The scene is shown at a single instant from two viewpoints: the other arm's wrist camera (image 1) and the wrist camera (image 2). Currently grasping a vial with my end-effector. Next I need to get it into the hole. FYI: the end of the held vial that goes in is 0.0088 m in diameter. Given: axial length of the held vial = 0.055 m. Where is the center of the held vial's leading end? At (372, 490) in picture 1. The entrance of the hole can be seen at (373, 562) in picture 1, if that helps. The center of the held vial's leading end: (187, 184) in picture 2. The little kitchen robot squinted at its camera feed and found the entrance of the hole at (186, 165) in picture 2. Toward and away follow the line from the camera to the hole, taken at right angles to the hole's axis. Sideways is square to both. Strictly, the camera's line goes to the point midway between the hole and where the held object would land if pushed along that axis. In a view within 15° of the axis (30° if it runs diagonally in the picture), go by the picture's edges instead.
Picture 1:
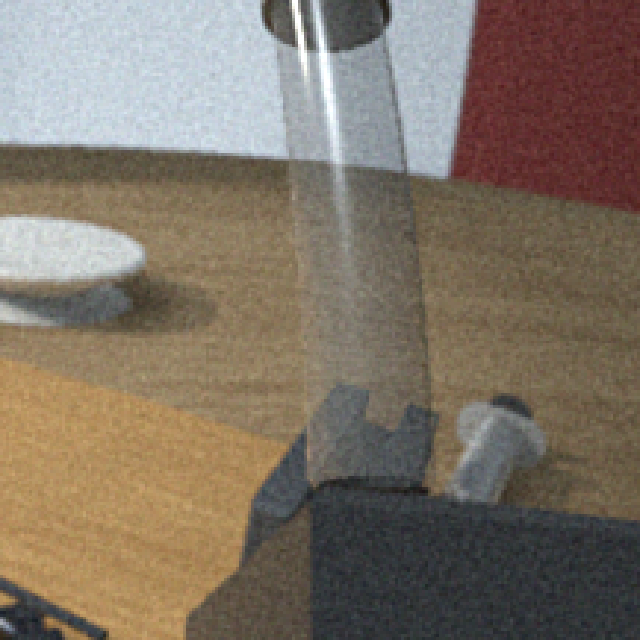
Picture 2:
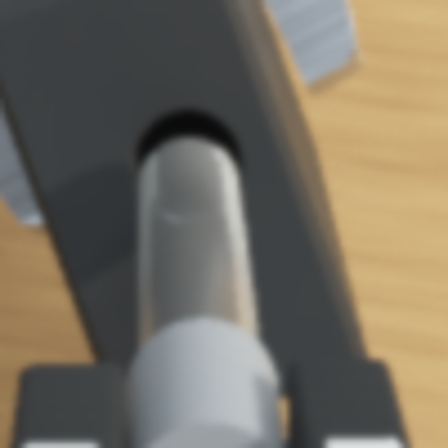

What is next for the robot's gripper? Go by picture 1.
It's lined up and straight, so slide it straight in.
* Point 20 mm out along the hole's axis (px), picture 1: (360, 287)
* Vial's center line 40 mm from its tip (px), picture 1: (327, 16)
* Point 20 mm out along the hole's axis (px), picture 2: (192, 251)
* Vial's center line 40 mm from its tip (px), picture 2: (201, 393)
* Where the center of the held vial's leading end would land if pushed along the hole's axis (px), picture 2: (186, 165)
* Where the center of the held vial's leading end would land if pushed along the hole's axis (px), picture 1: (373, 562)
